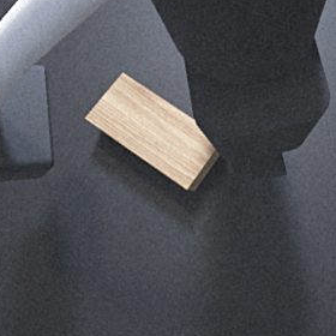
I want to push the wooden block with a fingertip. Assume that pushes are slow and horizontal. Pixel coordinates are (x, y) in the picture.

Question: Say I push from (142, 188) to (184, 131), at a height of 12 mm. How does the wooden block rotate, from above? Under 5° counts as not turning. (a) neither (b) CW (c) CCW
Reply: c
